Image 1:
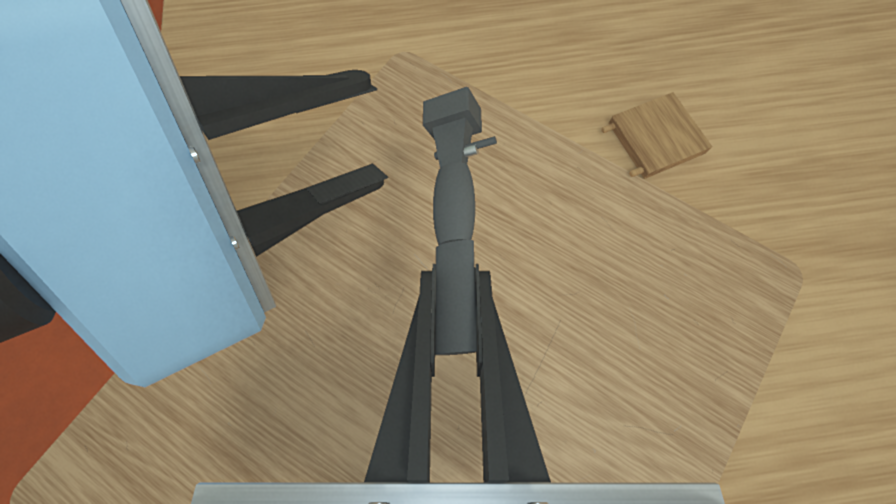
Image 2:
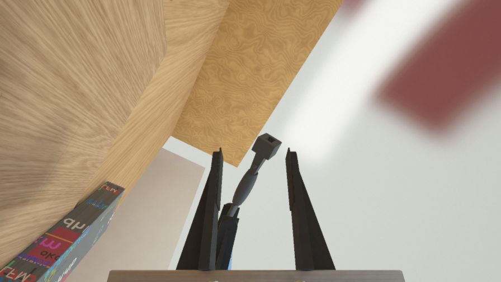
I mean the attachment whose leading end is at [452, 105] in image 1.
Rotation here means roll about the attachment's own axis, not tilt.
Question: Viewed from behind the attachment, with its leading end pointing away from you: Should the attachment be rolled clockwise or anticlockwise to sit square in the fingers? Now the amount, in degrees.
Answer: Clockwise, 25°
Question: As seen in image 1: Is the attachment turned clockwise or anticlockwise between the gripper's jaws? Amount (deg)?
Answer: Anticlockwise, 25°
